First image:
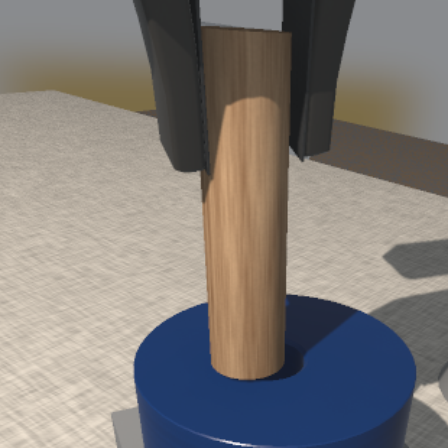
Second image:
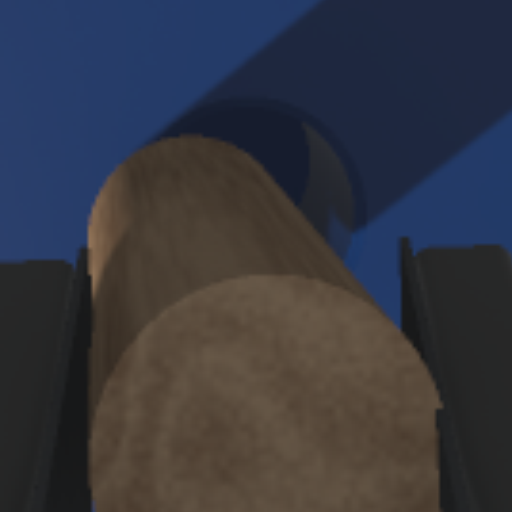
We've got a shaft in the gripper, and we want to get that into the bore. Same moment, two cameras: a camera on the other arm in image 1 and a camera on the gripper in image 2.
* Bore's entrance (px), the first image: (266, 356)
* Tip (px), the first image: (248, 359)
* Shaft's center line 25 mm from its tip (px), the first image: (246, 279)
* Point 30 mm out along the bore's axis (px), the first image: (267, 263)
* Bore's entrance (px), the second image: (248, 217)
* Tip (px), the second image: (189, 239)
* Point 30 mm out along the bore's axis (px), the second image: (277, 277)
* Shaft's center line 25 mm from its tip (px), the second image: (205, 282)
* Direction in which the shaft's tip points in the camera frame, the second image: [-0.07, 0.10, 0.99]
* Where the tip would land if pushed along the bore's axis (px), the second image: (189, 237)
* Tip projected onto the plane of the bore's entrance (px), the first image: (248, 363)
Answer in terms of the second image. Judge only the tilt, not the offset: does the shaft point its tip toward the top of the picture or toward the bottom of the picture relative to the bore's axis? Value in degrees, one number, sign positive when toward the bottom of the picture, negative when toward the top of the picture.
1.8
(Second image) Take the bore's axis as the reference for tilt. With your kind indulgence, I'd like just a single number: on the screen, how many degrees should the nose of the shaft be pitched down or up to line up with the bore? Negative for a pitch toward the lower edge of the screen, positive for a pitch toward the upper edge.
+1.8°
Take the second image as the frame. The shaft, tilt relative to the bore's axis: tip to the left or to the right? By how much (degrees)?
0.2° left
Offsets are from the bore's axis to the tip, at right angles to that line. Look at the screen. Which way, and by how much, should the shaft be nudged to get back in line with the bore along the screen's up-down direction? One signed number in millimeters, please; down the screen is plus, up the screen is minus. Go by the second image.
-1.9 mm
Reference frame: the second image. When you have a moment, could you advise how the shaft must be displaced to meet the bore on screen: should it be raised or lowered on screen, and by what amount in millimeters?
Raised, 1.9 mm
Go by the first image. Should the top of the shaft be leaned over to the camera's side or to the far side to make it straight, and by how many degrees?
To the camera's side, 1.8 degrees.
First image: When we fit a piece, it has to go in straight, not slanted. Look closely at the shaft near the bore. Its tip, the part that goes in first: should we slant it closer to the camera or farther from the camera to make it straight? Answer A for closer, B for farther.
B
